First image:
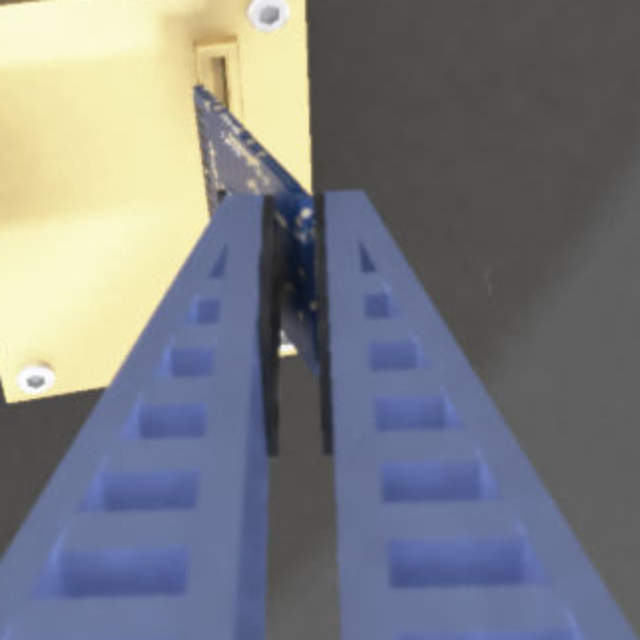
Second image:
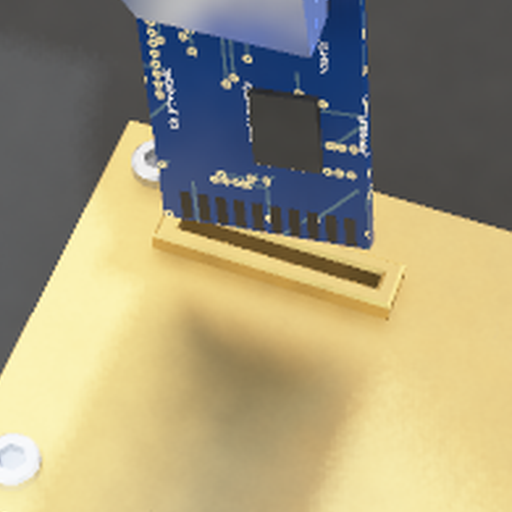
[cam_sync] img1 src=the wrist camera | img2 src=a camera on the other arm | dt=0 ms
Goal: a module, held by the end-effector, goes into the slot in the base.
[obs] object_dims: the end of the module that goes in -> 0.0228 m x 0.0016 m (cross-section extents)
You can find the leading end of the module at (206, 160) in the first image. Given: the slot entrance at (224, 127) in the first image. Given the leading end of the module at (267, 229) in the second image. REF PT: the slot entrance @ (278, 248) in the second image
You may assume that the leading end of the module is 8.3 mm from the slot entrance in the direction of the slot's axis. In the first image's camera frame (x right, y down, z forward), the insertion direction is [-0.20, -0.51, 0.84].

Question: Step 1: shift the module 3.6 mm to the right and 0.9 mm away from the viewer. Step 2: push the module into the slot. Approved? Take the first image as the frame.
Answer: Not yet. Swing the module's rear end 12° to the left and 9° away from the viewer, pivoting on its tip. Then make that move, and push it straight in.

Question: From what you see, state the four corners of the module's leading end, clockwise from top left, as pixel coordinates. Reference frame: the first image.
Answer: (191, 86), (202, 83), (220, 230), (210, 233)

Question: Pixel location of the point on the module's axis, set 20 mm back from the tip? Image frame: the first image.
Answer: (255, 218)

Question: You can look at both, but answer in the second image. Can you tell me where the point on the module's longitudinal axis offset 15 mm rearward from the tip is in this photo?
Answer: (257, 113)

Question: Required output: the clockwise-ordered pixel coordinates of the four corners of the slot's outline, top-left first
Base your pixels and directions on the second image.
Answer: (183, 212), (382, 272), (376, 286), (176, 225)

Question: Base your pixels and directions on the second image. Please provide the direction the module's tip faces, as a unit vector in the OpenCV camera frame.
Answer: [0.11, 0.73, 0.67]

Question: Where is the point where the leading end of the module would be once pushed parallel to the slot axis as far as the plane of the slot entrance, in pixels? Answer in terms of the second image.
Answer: (264, 274)

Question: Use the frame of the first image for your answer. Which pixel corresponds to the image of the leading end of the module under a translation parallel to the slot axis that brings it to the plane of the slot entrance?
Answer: (198, 128)

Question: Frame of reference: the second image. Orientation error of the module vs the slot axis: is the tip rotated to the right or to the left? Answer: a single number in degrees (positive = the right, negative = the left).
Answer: +7

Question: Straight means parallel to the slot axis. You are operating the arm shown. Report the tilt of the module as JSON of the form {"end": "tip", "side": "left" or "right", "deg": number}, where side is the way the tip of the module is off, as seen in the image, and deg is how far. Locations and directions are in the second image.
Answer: {"end": "tip", "side": "right", "deg": 7}
